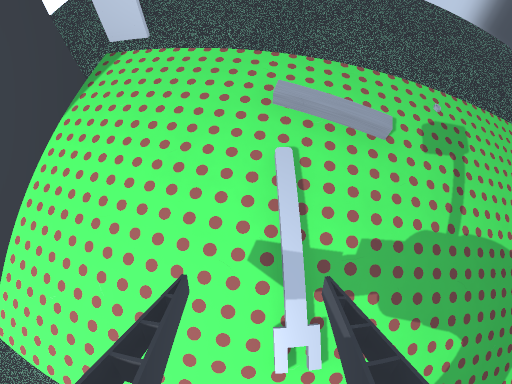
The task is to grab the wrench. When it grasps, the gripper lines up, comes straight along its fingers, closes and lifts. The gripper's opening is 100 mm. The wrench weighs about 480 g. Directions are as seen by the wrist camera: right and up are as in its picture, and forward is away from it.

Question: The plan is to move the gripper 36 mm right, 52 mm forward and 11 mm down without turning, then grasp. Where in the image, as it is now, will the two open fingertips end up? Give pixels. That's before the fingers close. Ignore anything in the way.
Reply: (240, 276) and (344, 274)

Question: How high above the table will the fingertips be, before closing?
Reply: 12 mm

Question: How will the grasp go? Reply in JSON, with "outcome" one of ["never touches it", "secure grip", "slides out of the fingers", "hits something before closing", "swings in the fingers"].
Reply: {"outcome": "secure grip"}

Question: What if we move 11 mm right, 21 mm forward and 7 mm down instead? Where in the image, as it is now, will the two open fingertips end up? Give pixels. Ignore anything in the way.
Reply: (208, 283) and (328, 283)

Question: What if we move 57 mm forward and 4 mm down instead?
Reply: (203, 267) and (307, 268)

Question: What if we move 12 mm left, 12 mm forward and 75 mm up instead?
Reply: (174, 183) and (306, 184)

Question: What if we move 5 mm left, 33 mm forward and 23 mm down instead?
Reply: (193, 294) and (306, 296)
